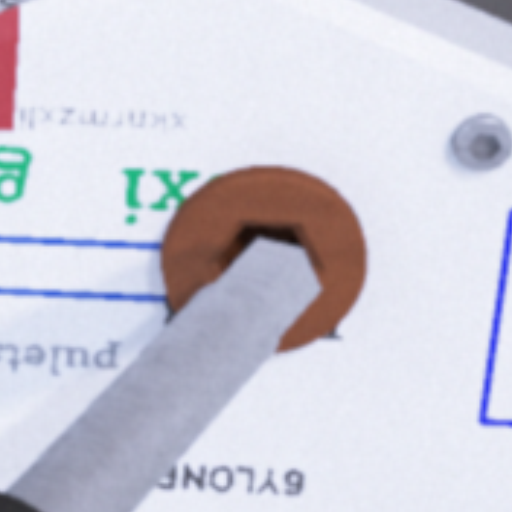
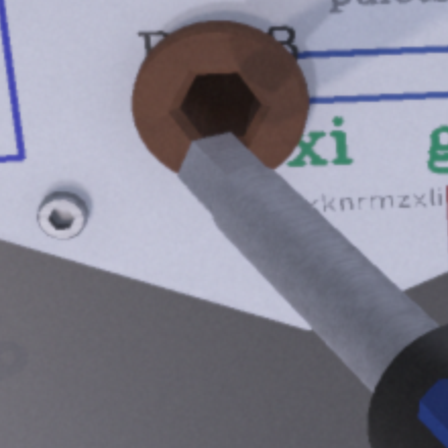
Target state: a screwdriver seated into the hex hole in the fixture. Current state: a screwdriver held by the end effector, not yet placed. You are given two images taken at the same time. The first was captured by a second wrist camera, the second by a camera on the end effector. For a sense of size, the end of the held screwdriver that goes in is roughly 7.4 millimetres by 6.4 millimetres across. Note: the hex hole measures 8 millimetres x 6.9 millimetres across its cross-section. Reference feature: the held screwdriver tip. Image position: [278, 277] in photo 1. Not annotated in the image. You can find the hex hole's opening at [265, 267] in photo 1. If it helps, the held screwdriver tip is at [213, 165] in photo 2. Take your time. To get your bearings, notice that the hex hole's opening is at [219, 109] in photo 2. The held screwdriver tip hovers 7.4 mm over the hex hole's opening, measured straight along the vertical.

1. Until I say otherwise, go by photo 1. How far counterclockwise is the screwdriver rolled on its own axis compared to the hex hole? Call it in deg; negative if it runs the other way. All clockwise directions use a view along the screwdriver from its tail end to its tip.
0

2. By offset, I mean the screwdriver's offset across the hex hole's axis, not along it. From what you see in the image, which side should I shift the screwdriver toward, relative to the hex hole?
The left

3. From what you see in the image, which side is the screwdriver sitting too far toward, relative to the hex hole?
The right

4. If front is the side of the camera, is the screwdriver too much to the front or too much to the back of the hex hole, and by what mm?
Too much to the front, 3 mm.

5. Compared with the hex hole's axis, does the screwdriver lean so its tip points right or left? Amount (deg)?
25° right

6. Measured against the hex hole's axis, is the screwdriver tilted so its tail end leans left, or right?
Left
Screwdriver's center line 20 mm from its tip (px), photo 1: [185, 376]
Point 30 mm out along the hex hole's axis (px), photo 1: [308, 441]
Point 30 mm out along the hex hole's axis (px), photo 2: [181, 247]
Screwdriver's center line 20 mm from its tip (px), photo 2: [290, 243]
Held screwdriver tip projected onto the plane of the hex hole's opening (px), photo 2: [221, 134]
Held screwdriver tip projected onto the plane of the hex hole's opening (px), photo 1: [268, 238]

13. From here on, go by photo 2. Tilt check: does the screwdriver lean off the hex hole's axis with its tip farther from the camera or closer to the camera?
Farther
